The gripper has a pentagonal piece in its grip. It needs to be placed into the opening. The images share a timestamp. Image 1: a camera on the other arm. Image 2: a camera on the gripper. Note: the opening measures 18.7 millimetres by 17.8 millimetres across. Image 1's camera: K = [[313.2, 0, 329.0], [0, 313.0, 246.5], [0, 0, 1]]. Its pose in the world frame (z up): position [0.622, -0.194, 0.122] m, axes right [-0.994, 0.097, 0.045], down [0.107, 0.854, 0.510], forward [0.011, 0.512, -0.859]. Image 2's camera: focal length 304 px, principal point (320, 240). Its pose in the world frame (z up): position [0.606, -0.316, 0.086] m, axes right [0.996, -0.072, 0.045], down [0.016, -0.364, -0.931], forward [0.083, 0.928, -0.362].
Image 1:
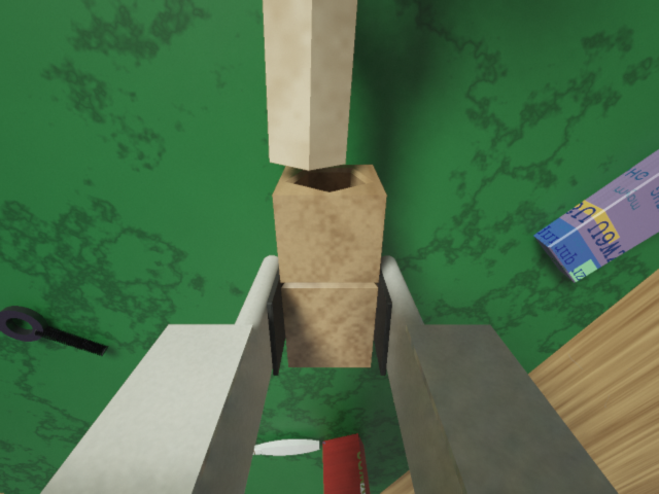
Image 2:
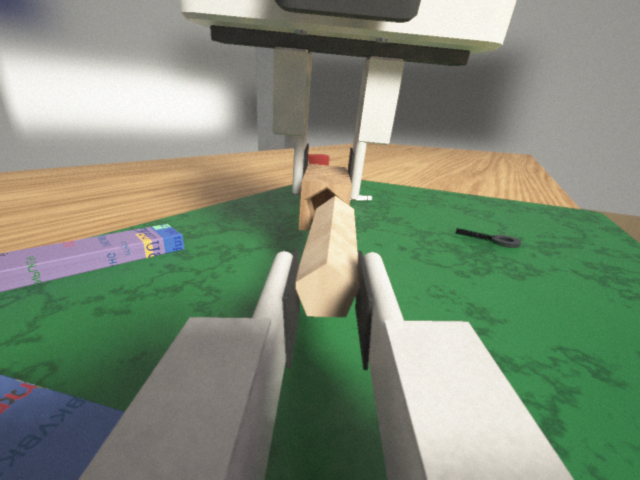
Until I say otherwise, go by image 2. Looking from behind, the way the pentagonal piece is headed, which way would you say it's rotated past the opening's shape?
Counterclockwise.
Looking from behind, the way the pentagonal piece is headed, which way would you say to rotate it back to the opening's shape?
Clockwise.
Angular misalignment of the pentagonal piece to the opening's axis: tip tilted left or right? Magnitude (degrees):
right, 3°
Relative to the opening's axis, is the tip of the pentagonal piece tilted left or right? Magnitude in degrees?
right, 3°
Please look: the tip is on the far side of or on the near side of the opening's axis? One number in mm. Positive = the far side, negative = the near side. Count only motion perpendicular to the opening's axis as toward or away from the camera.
+2.1
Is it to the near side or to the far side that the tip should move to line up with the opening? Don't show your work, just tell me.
near side
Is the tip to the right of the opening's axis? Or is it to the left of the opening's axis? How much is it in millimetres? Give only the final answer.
right, 5.2 mm
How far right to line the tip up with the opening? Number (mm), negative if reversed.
-5.2
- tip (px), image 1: (307, 159)
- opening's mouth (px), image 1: (329, 177)
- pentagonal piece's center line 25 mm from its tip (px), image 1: (309, 38)
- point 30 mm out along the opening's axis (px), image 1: (329, 31)
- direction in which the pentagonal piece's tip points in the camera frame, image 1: [-0.05, 0.87, 0.48]
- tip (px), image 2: (335, 214)
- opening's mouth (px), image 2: (324, 208)
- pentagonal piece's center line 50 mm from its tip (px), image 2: (330, 260)
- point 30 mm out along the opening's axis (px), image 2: (323, 229)
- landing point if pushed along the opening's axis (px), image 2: (334, 212)
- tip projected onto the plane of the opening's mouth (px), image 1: (308, 175)
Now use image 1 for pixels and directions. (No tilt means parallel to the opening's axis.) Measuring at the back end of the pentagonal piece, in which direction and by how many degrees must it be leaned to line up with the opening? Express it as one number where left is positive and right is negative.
+3°
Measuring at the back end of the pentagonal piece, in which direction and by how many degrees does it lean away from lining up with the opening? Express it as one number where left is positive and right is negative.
-3°
